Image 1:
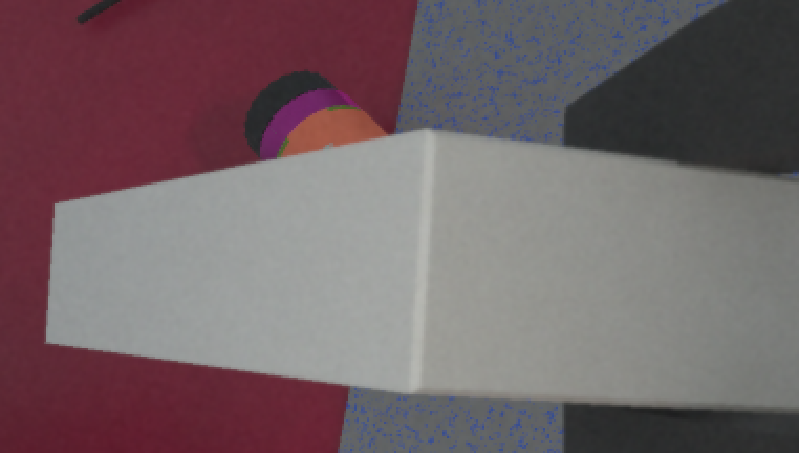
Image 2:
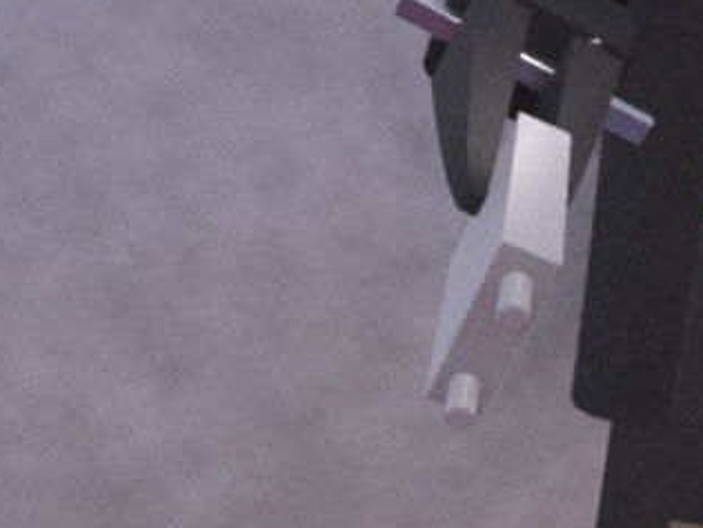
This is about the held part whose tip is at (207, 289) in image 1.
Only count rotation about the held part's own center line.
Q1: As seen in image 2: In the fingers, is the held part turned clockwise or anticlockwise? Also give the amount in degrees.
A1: anticlockwise, 4°
